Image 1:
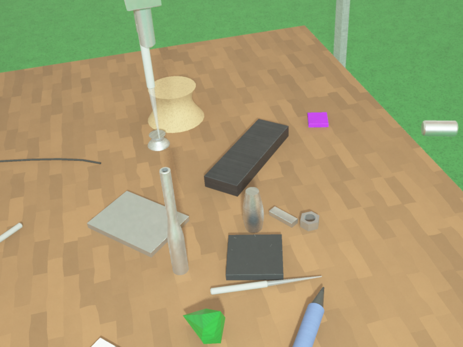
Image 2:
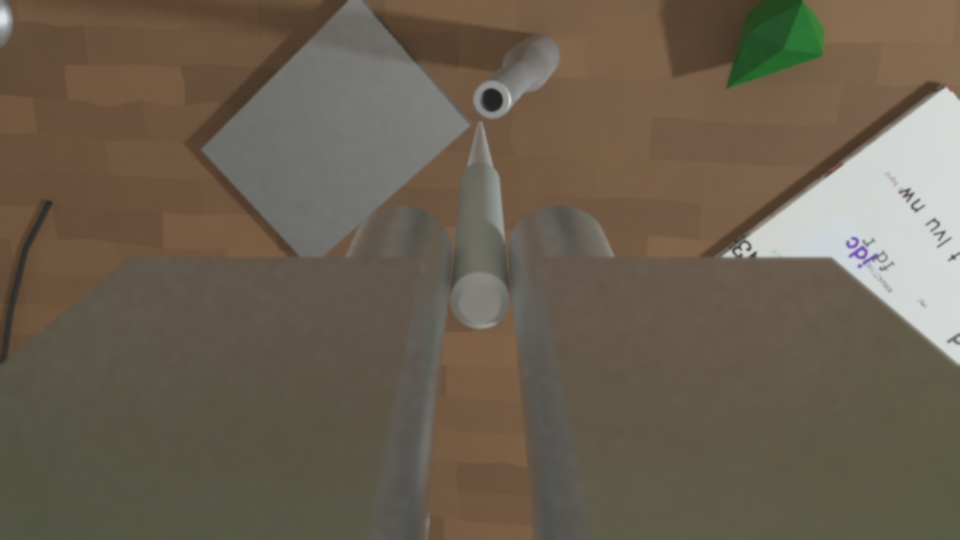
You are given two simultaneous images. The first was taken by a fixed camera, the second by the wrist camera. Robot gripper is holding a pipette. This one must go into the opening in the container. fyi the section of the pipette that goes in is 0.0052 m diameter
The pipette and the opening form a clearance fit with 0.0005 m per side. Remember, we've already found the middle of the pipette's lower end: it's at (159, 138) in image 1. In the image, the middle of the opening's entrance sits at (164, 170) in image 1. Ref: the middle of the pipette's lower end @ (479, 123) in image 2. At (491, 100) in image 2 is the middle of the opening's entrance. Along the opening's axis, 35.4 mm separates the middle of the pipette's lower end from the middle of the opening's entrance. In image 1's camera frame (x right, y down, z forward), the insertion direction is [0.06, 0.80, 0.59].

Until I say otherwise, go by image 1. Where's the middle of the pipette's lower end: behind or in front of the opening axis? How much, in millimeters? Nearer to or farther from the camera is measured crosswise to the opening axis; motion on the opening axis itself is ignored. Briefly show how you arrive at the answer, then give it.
Tip at (159, 138), opening at (164, 170)
Gap along the axis ≈ 35.4 mm
Pushed straight in, it lands at (164, 171)
Its miss has a component of 1.7 px toward the viewer
Scale that way ≈ 0.66 px/mm
Offset = 1.7 / 0.66 = 2.6 mm
Answer: 2.6 mm in front
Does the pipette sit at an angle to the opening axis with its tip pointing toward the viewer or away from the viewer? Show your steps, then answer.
If it were straight, the pipette would be seen about 58° from end-on
It's seen about 49° from end-on
Its rear end leans 58 - 49 = 9° toward the viewer, so its tip points away from the viewer
Answer: Away
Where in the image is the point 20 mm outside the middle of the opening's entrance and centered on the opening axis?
(161, 151)
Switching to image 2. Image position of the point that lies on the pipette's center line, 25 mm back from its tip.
(479, 145)
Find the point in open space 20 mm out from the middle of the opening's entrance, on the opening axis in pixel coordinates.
(479, 111)
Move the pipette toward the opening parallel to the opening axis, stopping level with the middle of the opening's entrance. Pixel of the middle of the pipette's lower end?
(501, 101)
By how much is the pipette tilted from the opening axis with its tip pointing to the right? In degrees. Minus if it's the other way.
-9
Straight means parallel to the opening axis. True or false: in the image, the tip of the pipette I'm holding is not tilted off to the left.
False
